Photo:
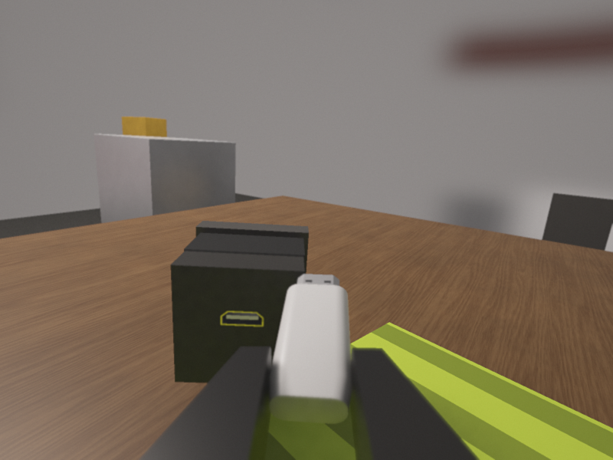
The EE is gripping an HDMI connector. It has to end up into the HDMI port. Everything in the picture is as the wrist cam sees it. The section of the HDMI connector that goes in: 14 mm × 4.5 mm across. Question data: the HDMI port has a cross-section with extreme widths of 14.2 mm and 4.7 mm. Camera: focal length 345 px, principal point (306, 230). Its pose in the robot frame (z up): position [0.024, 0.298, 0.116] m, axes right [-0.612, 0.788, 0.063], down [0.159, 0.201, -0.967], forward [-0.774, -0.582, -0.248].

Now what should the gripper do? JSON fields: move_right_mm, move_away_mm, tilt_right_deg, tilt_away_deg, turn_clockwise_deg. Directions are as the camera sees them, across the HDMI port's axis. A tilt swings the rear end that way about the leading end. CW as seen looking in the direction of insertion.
{"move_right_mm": -25.0, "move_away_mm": 17.7, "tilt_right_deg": 5, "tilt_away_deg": -13, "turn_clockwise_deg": 4}

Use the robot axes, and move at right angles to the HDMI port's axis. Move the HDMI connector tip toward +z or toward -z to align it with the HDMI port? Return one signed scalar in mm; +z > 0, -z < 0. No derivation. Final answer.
-16.6

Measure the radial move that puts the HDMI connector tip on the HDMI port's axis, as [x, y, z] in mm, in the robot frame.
[16.4, -19.9, -16.6]

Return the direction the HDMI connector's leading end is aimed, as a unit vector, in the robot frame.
[-0.81, -0.55, 0.21]

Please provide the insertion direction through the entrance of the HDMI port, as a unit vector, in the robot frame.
[-0.77, -0.64, 0.00]

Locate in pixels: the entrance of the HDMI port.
(242, 318)

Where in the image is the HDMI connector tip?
(318, 279)

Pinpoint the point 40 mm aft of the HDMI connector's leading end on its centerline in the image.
(311, 376)

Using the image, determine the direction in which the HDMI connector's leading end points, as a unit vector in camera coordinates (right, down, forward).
[0.08, -0.45, 0.89]

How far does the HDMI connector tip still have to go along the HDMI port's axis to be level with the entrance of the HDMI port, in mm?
1.3 mm

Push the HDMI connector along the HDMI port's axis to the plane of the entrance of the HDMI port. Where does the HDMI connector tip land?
(318, 278)
